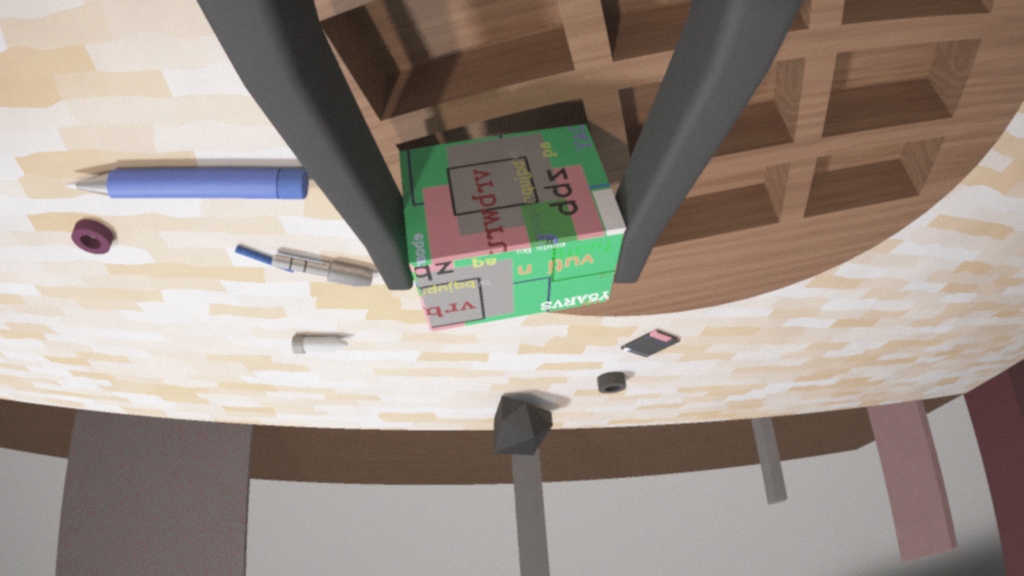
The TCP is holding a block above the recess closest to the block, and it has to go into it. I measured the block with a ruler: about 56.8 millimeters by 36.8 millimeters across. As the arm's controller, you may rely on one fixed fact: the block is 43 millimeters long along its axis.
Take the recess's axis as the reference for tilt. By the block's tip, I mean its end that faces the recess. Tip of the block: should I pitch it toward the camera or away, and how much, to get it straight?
Toward, 2°
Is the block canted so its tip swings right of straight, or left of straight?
Left
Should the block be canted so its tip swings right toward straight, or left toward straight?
Right
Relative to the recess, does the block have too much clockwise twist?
Yes.
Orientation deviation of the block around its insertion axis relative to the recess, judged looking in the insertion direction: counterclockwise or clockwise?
clockwise
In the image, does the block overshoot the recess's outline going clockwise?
Yes.
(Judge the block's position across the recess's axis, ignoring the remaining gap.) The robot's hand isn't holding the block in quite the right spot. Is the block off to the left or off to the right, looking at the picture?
It's off to the left.
